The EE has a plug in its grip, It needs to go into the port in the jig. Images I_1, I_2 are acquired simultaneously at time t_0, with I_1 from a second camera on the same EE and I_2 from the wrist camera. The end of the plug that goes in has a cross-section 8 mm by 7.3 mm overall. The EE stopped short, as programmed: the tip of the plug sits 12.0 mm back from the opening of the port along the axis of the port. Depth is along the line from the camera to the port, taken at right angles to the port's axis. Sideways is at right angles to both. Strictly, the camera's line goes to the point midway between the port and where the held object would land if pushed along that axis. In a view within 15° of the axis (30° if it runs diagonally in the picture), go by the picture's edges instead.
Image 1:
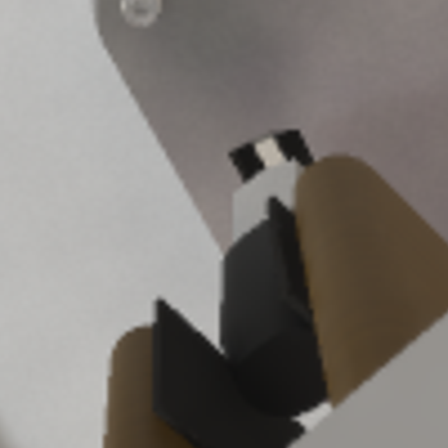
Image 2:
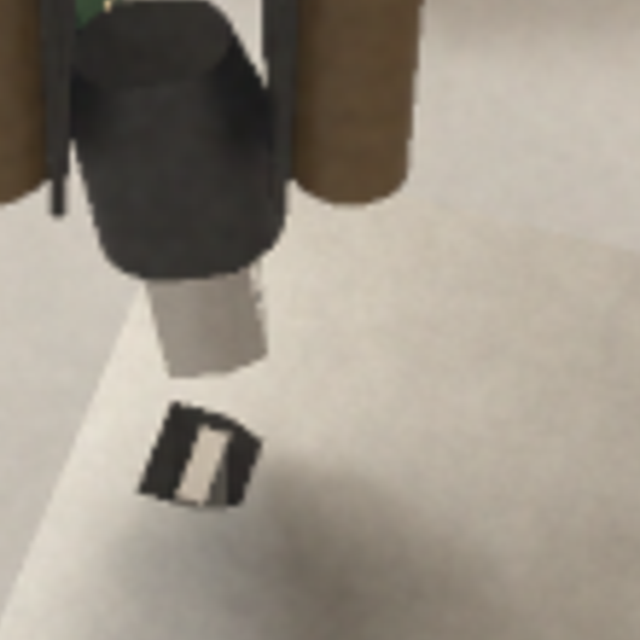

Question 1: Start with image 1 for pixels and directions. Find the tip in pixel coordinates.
[285, 195]
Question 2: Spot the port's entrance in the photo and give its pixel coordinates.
[276, 166]
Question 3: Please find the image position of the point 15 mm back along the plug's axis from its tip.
[289, 279]
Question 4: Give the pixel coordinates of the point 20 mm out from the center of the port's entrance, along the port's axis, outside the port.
[315, 263]
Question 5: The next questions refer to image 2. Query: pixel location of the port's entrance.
[202, 459]
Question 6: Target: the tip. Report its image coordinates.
[218, 334]
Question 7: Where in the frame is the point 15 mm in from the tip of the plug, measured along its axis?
[186, 195]
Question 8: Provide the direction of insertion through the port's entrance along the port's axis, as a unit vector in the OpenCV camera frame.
[0.01, 0.67, 0.74]
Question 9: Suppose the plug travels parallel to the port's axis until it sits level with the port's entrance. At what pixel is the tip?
[217, 421]
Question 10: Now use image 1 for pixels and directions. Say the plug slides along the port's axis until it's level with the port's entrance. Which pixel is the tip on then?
[263, 141]
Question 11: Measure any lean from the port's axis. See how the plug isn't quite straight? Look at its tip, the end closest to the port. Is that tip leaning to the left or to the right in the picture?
Right
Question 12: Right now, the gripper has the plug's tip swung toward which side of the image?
Right
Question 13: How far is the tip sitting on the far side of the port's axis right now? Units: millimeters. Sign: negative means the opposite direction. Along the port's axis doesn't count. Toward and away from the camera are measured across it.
-3.6
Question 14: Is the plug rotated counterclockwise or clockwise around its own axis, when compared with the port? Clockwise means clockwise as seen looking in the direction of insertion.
Counterclockwise
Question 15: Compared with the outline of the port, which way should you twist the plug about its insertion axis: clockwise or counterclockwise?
Twist it clockwise.
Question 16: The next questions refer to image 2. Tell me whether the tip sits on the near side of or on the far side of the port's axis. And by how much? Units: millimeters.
3.4 mm to the far side
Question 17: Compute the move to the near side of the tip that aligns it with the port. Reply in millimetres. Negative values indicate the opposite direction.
3.4
